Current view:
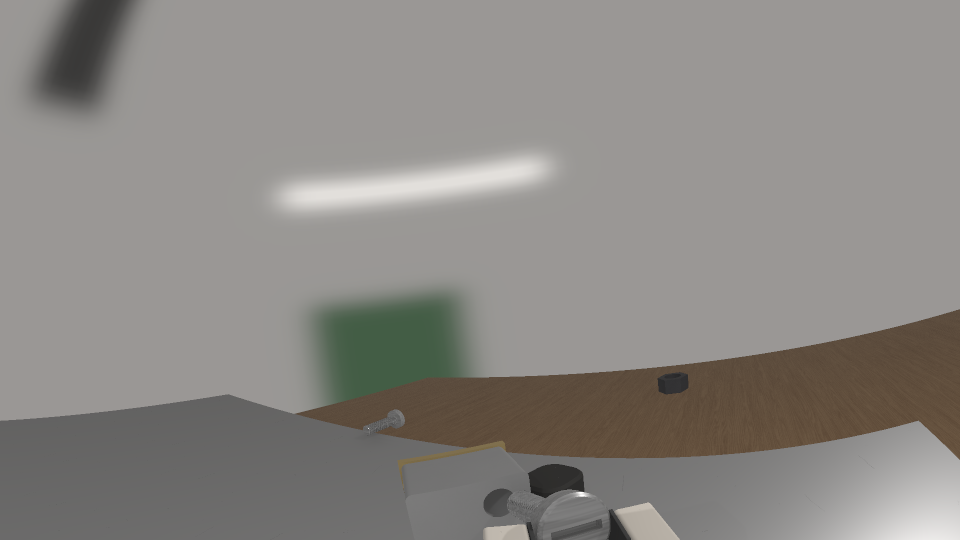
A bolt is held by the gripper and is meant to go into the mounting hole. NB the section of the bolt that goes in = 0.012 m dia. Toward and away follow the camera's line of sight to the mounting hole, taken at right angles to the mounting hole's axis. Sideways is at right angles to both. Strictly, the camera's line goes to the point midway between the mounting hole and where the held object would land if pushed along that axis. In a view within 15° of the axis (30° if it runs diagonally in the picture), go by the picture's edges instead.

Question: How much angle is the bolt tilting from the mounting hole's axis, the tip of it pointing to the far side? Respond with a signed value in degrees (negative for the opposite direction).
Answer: 15

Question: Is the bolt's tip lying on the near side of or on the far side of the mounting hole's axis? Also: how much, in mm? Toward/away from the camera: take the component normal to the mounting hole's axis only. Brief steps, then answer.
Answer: Tip at x=520, y=503, mounting hole at x=499, y=503
Gap along the axis ≈ 1.7 mm
Pushed straight in, it lands at x=519, y=501
Its miss has a component of 9.6 px to the far side
Scale that way ≈ 2.01 px/mm
Offset = 9.6 / 2.01 = 4.8 mm
Final answer: Far side, 4.8 mm

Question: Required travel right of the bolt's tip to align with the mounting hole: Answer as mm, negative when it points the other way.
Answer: -6.7

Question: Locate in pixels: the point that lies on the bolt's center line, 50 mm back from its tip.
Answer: x=569, y=527

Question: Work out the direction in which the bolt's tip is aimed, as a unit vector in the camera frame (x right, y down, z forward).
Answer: [-0.19, 0.41, 0.89]

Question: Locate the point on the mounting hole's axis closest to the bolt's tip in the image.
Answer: x=500, y=504

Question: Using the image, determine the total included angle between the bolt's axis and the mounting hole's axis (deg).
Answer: 17 degrees
